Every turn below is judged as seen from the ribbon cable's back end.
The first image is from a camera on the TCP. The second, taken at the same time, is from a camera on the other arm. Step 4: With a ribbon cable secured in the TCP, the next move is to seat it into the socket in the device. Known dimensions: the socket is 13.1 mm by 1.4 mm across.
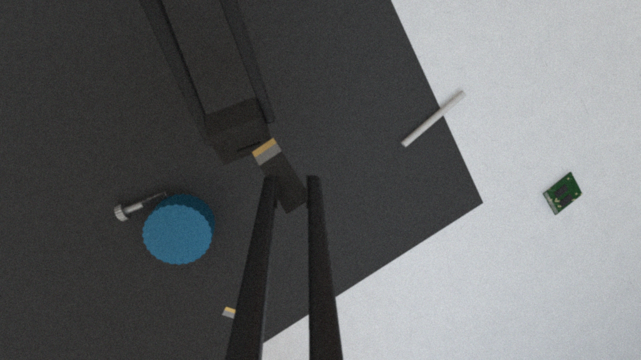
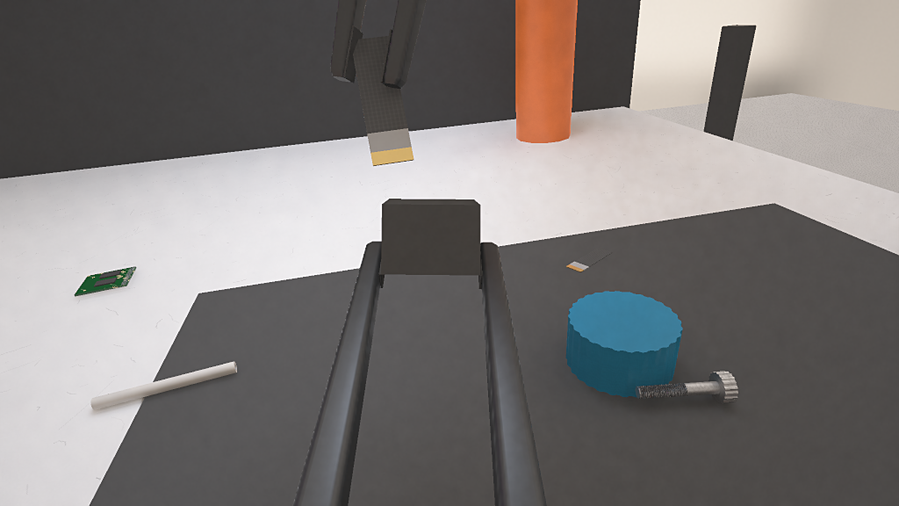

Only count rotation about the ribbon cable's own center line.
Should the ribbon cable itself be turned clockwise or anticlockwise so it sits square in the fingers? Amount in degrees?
23 deg clockwise
